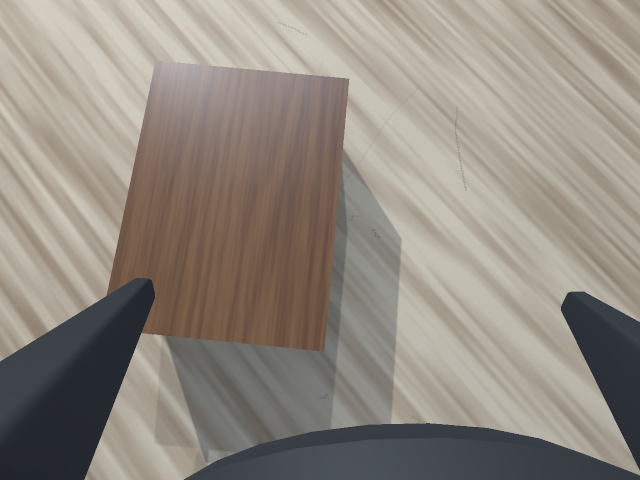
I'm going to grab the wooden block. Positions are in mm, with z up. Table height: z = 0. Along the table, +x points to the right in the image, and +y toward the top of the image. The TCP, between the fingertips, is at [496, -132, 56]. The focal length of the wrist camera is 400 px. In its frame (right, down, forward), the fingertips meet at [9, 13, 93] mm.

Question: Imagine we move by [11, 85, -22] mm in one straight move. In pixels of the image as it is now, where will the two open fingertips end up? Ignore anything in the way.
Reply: [236, 35] and [525, 45]

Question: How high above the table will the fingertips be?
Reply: 34 mm

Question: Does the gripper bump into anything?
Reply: Yes.

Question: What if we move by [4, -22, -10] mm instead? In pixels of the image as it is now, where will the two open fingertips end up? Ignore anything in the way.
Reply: [179, 381] and [568, 393]
